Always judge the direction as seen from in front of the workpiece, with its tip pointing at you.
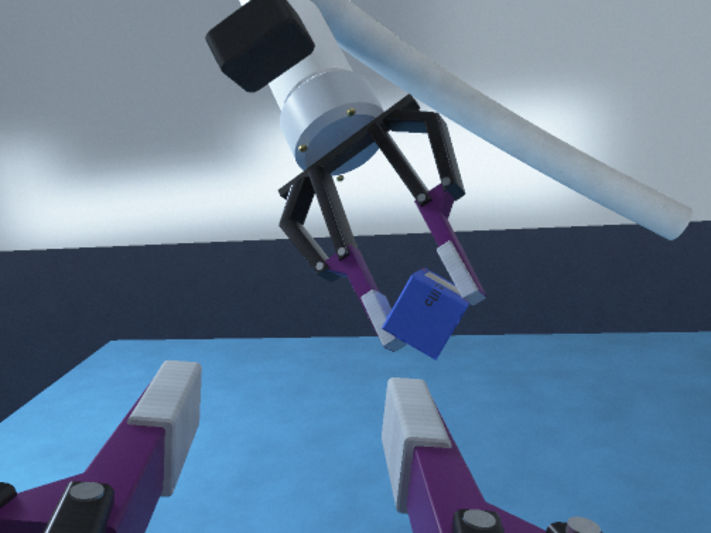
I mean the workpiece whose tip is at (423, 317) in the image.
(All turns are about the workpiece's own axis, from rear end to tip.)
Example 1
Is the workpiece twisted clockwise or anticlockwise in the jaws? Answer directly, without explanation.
Anticlockwise

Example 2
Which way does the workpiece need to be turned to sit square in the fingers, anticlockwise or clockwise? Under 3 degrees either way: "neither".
Clockwise
